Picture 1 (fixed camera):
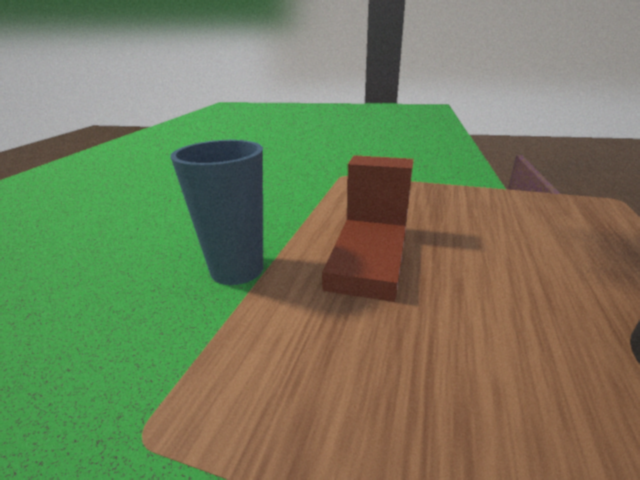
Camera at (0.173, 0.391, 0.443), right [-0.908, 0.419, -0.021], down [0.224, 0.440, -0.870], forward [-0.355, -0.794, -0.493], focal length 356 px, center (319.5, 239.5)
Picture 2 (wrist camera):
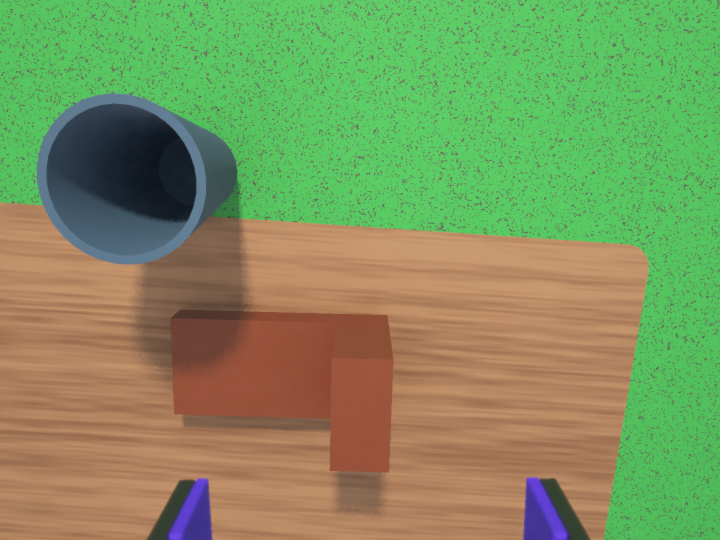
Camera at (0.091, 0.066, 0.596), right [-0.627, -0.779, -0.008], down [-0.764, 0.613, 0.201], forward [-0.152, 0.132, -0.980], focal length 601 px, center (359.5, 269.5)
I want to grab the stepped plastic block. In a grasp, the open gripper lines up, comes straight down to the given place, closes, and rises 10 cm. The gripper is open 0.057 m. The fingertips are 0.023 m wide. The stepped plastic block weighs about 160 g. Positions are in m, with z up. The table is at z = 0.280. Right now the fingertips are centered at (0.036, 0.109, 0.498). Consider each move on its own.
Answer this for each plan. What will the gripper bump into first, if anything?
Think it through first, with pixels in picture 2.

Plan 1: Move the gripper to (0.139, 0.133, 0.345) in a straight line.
Path of the gripper's tip: (367, 534) to (165, 158)
Height above the table: 0.218 m to 0.065 m
After 0.170 m, a finger hits the cup at (84, 143).
Answer: The cup

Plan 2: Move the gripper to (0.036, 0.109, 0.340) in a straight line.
Path of the gripper's tip: (367, 534) to (365, 308)
Height above the table: 0.218 m to 0.060 m
Nothing is in the way.
Answer: Nothing
